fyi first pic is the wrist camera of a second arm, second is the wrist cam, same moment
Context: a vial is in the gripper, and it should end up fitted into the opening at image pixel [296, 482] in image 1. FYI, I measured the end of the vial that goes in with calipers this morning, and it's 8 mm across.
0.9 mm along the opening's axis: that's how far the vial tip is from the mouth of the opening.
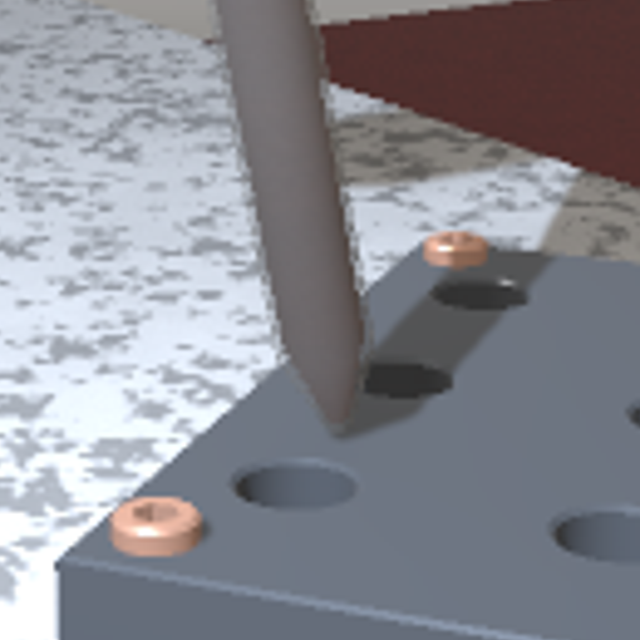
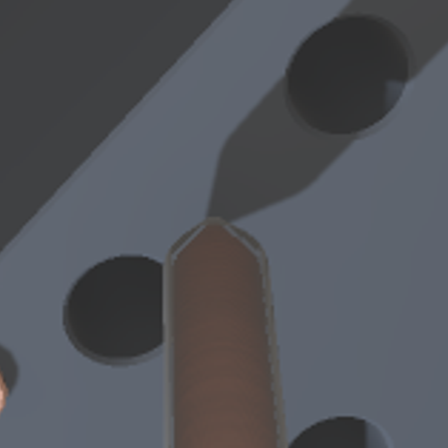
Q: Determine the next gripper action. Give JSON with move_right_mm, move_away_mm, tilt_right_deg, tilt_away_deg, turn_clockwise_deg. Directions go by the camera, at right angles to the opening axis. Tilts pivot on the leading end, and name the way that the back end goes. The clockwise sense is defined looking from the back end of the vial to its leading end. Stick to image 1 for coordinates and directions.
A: {"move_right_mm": -3.4, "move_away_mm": -9.3, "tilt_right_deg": 10, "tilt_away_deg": 4, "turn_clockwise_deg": 0}
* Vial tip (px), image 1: (340, 428)
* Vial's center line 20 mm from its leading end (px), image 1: (297, 200)
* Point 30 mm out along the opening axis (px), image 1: (297, 105)
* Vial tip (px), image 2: (213, 227)
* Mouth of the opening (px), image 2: (126, 310)
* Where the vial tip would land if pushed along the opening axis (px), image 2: (211, 222)
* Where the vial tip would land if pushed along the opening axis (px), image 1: (339, 438)
